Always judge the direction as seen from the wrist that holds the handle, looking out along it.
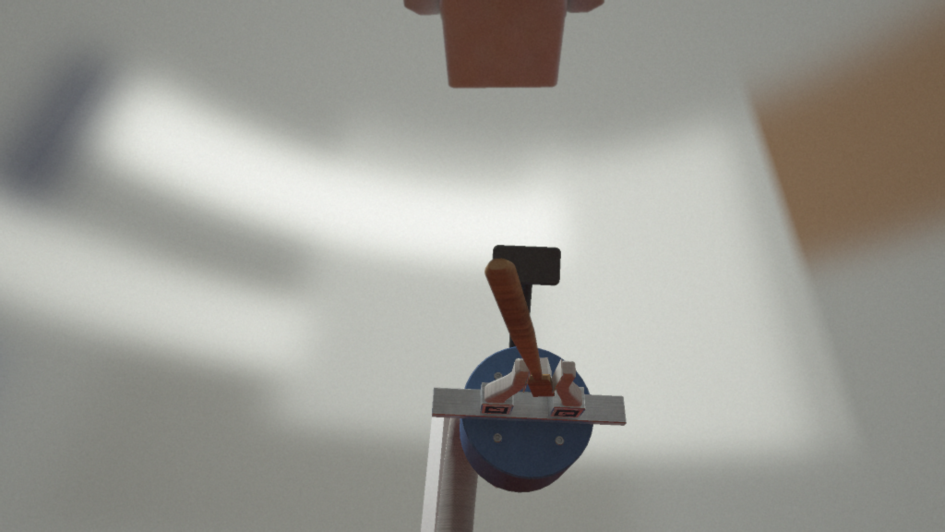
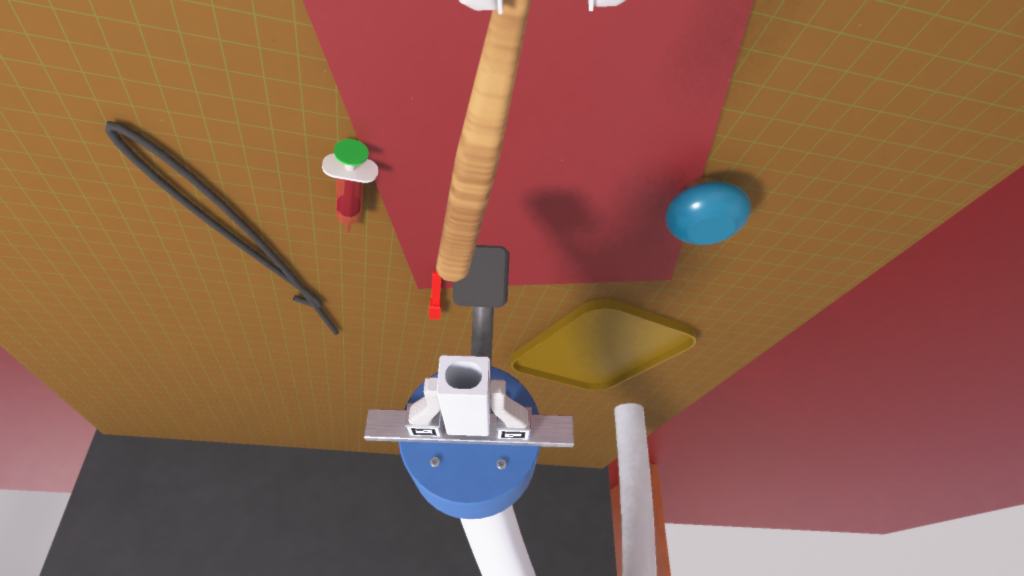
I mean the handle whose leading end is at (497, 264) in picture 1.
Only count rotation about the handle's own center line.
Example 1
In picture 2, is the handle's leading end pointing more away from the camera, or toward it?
Away
